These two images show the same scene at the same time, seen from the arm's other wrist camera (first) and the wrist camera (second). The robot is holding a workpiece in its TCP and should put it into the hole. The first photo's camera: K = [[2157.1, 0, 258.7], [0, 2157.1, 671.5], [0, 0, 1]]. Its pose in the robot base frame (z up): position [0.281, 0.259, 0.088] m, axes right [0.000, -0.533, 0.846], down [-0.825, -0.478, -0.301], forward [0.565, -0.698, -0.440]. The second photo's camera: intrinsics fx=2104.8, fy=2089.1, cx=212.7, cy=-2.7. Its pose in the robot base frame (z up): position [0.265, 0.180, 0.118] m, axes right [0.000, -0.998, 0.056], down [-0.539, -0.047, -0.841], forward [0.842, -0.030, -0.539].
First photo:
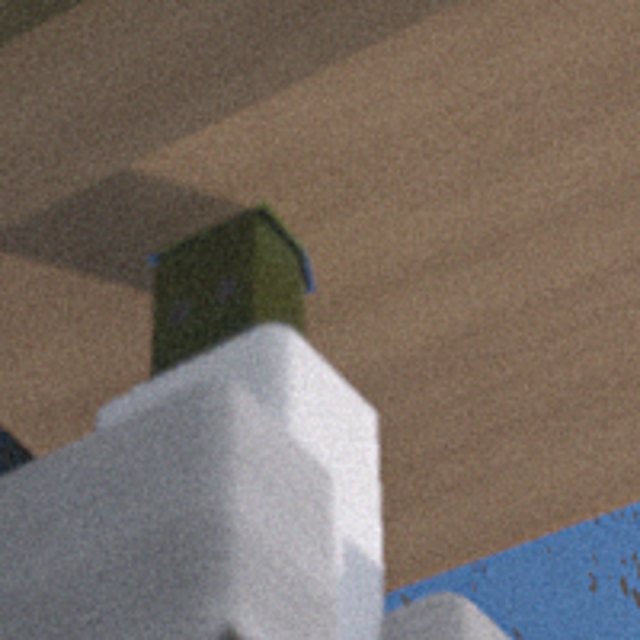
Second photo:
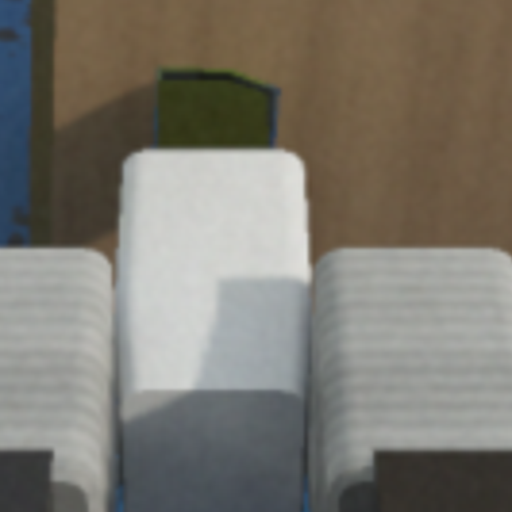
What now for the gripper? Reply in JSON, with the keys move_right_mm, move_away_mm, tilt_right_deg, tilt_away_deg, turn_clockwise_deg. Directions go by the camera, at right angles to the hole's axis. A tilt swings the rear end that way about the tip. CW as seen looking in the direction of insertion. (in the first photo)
{"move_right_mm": 0.2, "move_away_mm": 0.1, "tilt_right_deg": 0, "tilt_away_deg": 0, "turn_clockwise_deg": 3}
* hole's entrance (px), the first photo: (240, 269)
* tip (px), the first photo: (237, 270)
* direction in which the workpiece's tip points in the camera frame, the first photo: [0.00, -0.83, 0.56]
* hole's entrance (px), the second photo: (215, 122)
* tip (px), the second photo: (213, 125)
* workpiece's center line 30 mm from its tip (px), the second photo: (213, 438)
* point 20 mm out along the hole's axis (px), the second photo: (216, 316)
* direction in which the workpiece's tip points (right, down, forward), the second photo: [0.00, -0.54, 0.84]
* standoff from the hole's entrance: 0.0002 m
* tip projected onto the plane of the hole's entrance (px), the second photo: (213, 124)
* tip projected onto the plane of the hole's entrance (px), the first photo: (237, 268)

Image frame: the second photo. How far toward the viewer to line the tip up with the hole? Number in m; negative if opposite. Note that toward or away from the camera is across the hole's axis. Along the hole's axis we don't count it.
+0.0001
